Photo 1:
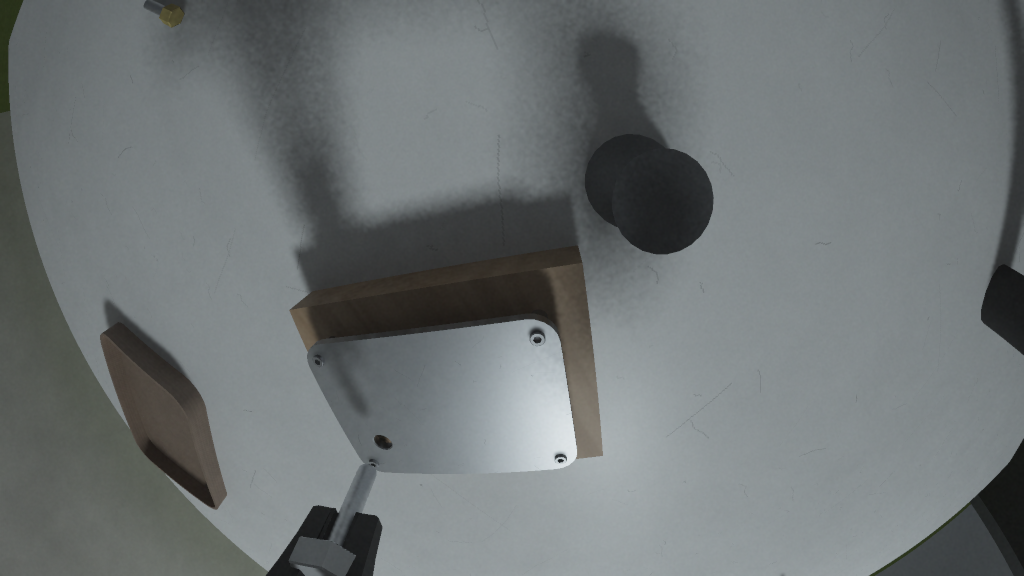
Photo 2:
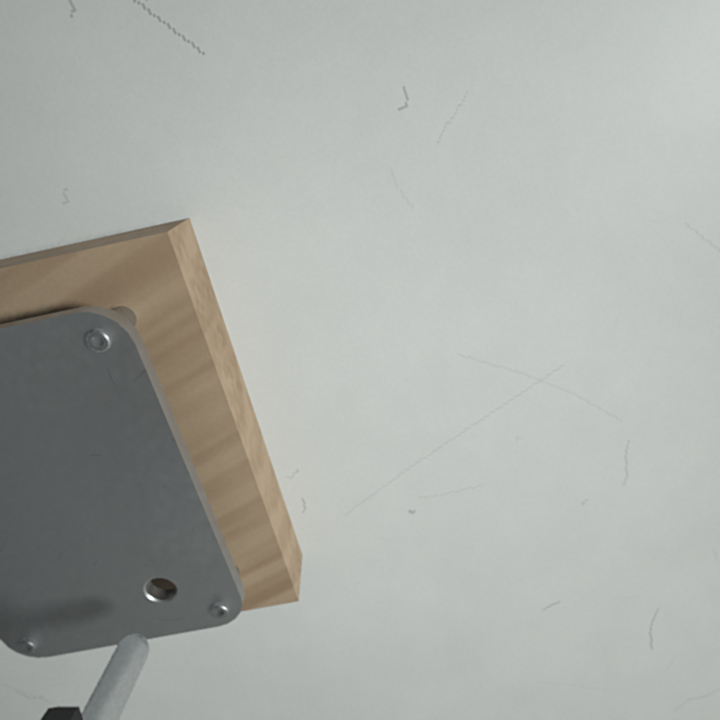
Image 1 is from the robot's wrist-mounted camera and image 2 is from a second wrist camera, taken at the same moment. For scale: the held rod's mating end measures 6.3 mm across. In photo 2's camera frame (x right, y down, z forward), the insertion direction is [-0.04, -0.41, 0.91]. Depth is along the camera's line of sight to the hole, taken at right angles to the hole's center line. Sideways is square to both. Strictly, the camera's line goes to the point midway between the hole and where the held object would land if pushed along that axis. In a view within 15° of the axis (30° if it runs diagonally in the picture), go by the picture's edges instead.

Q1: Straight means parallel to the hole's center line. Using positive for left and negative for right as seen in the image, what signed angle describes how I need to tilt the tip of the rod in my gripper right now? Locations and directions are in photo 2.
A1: 4.6°

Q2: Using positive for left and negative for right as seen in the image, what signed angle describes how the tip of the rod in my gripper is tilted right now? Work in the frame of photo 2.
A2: -4.6°
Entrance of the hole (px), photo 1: [382, 442]
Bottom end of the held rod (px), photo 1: [369, 466]
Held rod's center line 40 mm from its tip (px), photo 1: [327, 570]
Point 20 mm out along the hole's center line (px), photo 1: [361, 486]
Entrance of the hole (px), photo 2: [160, 590]
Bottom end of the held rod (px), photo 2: [138, 638]
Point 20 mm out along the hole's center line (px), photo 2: [127, 676]
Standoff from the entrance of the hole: 0.012 m
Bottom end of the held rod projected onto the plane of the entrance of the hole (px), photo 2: [157, 590]
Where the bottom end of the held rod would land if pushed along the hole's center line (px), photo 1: [381, 441]
